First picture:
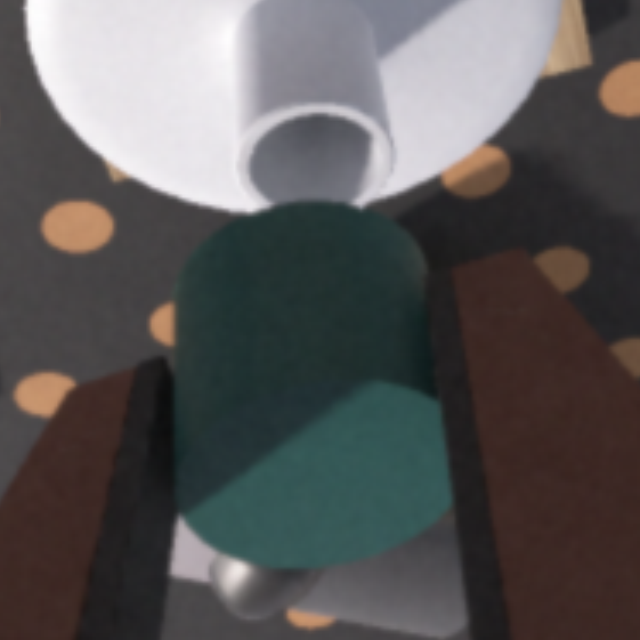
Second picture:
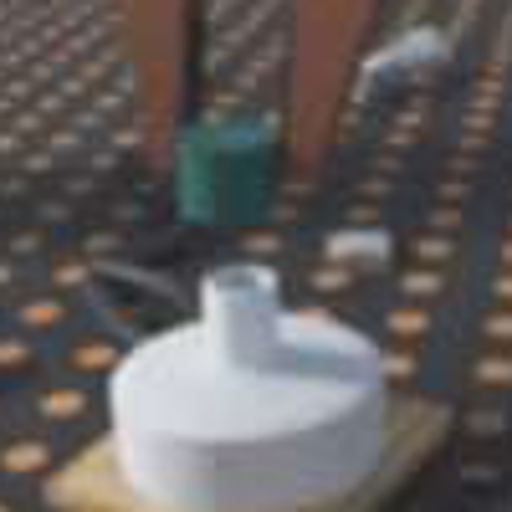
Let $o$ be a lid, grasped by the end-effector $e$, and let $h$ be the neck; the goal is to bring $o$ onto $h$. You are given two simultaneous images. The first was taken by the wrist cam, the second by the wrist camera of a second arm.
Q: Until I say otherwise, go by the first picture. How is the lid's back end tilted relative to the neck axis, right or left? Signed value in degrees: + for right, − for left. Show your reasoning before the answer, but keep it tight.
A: Leading end at [300, 290]
10 mm back along its center line: [316, 418]
If it were straight, that would be at [311, 418]
The difference has a component of 5.6 px right
At about 15.4 px/mm, that's 5.6 / 15.4 = 0.4 mm
Its back end leans asin(0.4 / 10) = 2° that way, so its leading end points left
=> 2
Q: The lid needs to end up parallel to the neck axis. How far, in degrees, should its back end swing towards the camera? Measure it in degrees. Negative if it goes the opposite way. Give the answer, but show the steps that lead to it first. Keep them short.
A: If it were straight, the lid would be seen about 50° from end-on
It's seen about 50° from end-on
Its back end leans 50 - 50 = 0°
=> 0
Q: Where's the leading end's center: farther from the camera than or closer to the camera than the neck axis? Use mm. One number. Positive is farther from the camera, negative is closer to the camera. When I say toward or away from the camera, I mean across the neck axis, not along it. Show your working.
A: The first picture: leading end at [300, 290], neck at [314, 164]
The second picture: leading end at [233, 205], neck at [239, 280]
Let g be the gap along the axis, d the offset away from the first picture's camera, and s the offset to the right in the first picture
s ≈ -2.0 mm
In the first picture it looks 8.6 mm out along the axis: 0.71 g + 0.71 d + 0.01 s = 8.6
In the second picture it looks 14.1 mm out along the axis: 0.92 g - 0.28 d - 0.28 s = 14.1
Solving: g = 14.1 mm, d = -2.0 mm
=> -2.0
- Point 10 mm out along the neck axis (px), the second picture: [235, 231]
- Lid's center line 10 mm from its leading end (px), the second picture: [231, 154]
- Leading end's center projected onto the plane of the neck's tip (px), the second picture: [239, 275]
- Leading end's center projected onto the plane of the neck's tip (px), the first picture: [289, 149]
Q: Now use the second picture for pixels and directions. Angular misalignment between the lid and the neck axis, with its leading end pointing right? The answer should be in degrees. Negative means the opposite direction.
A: -1
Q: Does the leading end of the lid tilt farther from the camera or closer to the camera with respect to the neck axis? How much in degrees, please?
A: 2 degrees farther
